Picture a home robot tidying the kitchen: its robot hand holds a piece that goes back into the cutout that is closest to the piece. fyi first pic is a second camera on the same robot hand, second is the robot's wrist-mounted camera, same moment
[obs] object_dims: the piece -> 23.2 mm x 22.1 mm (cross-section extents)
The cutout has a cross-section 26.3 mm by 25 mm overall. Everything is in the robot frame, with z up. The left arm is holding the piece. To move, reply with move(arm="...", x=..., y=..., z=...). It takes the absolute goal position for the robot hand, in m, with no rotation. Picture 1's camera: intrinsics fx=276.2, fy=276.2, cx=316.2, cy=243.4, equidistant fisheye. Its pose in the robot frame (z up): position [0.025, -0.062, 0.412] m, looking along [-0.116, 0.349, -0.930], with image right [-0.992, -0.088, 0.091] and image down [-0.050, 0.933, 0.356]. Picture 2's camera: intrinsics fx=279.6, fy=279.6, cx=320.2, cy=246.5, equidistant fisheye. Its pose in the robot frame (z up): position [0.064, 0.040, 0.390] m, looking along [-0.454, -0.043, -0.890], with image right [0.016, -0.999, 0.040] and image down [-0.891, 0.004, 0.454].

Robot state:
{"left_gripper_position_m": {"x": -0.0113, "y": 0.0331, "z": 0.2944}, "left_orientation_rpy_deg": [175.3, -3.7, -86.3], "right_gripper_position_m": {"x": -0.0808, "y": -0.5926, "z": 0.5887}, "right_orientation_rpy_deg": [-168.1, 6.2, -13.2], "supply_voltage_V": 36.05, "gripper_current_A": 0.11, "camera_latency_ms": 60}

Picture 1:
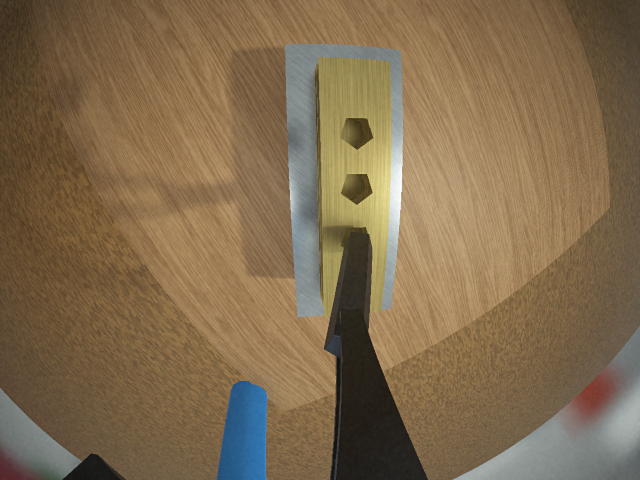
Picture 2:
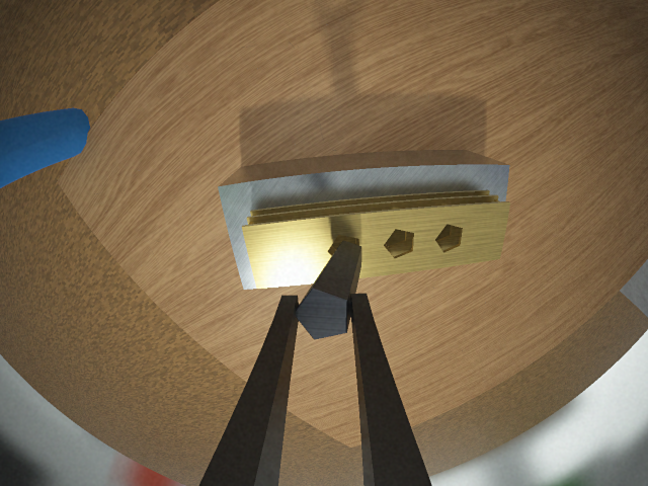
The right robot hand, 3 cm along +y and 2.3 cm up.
move(arm="right", x=-0.0808, y=-0.5626, z=0.6117)
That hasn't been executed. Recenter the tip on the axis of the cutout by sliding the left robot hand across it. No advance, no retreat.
move(arm="left", x=-0.0114, y=0.0344, z=0.2944)
